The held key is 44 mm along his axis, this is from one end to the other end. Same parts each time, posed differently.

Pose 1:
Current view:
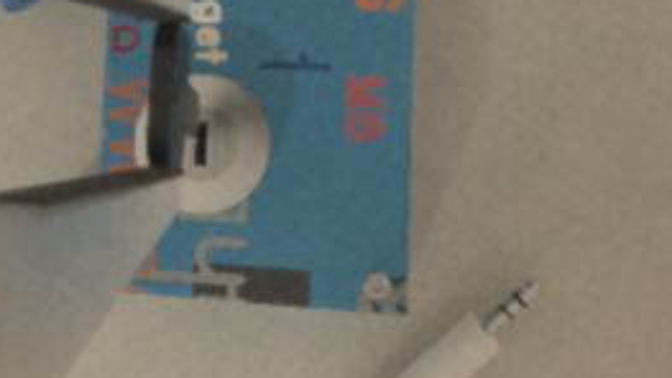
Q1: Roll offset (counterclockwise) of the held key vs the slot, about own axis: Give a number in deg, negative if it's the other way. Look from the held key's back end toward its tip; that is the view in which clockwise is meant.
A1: 0
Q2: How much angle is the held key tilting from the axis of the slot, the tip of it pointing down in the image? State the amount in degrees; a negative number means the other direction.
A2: +6
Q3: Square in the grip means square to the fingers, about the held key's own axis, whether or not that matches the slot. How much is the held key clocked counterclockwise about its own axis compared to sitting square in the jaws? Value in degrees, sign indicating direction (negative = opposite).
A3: 0
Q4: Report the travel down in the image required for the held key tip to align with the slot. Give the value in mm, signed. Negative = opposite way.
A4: +4.7
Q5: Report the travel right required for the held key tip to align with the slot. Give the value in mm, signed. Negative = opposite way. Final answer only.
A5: -0.4
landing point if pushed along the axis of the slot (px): (203, 117)
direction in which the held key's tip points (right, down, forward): [0.05, 0.19, 0.98]

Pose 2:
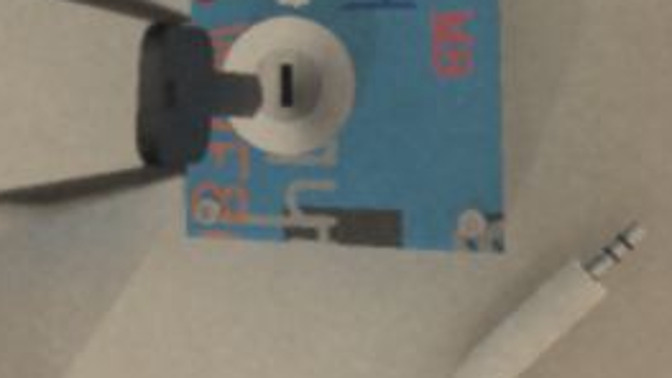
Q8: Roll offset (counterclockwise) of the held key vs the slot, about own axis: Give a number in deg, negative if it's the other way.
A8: -2
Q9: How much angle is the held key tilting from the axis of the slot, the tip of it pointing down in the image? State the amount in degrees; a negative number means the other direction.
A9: 0
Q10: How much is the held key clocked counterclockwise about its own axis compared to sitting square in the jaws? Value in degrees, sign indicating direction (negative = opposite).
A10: 0
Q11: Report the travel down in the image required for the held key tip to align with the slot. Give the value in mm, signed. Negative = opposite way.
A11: -2.3
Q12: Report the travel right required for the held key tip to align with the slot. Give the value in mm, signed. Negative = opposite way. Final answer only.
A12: +2.7
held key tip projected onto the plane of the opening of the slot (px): (271, 97)
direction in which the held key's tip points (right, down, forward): [0.34, 0.09, 0.94]

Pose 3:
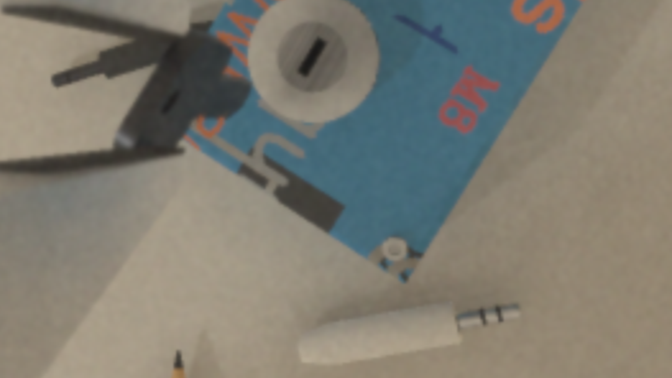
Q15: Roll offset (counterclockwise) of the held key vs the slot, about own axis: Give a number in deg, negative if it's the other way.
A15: -1
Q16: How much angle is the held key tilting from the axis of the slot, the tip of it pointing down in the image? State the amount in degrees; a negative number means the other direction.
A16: +5
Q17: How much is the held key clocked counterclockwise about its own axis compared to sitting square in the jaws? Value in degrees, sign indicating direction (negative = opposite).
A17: -31
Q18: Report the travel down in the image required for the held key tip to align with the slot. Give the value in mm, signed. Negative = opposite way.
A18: -6.8
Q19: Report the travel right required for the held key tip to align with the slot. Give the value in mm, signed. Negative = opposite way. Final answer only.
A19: +10.0
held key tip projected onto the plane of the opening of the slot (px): (261, 91)
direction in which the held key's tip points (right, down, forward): [0.27, 0.09, 0.96]

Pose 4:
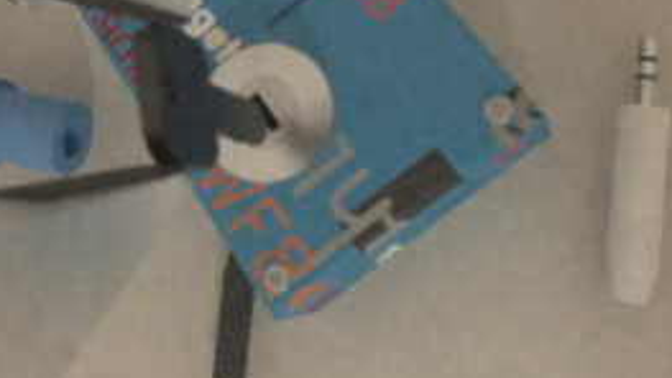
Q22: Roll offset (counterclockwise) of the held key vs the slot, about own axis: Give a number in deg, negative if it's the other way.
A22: -27
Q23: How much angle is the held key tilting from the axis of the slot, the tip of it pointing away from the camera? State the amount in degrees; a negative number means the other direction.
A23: 0
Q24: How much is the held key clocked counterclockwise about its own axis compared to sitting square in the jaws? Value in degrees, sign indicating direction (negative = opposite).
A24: +14
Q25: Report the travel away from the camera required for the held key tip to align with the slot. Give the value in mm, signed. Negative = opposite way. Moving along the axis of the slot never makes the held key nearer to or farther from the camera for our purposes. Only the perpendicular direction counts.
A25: +3.4
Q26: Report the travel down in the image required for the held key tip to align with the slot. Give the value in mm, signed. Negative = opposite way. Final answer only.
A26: -3.0
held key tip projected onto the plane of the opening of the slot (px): (274, 133)
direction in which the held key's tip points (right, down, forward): [0.36, 0.23, 0.91]

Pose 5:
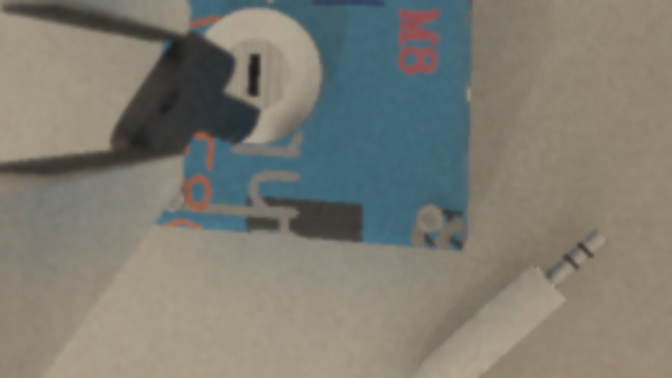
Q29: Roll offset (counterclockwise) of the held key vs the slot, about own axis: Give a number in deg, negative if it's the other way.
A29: -31
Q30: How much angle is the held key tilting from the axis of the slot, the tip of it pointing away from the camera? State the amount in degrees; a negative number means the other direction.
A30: -2
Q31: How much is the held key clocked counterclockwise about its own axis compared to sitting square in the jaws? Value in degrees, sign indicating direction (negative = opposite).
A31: -31
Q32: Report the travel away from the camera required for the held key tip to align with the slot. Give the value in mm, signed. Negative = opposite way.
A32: +4.5
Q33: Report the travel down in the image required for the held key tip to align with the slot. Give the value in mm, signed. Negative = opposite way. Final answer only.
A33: -9.3
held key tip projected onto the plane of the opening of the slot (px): (265, 129)
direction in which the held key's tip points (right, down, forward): [0.31, 0.21, 0.93]

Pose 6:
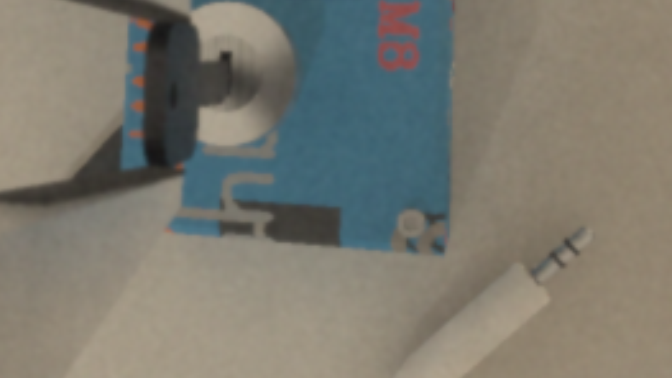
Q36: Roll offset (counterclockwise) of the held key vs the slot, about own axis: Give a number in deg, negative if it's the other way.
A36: 0
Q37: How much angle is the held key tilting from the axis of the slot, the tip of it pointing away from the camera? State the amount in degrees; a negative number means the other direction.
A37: +5
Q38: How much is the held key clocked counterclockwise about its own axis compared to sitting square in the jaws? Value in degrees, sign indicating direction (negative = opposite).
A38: 0
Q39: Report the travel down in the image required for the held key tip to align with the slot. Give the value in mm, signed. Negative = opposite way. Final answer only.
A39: -1.4
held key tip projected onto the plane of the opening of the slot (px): (224, 81)
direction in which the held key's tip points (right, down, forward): [0.19, 0.02, 0.98]

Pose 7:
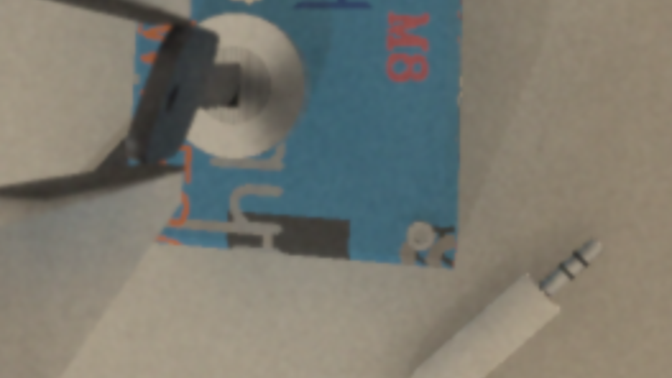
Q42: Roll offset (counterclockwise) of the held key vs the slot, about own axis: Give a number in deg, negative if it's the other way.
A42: -19
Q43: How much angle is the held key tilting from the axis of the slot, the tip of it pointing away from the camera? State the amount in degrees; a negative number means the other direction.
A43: +2
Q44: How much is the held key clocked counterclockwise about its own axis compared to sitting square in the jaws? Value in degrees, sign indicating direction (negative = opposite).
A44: -19
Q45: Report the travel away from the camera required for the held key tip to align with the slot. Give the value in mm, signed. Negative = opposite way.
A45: 0.0
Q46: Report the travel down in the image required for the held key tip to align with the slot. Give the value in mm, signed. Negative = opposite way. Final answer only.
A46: 0.0
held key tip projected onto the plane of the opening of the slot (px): (233, 85)
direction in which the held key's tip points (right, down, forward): [0.23, 0.04, 0.97]

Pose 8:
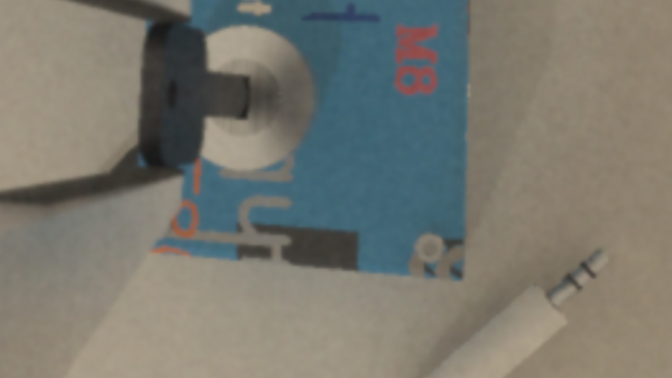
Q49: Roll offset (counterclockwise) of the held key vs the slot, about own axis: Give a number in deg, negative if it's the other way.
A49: 0
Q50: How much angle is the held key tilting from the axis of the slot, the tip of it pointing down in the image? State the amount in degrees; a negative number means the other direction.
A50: 0
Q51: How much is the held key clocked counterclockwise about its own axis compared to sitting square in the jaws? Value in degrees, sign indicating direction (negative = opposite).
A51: 0
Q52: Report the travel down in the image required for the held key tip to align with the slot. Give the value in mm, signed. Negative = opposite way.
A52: 0.0
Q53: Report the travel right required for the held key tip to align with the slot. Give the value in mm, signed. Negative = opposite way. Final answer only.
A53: 0.0
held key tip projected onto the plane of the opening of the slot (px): (242, 97)
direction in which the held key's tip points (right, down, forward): [0.27, 0.09, 0.96]
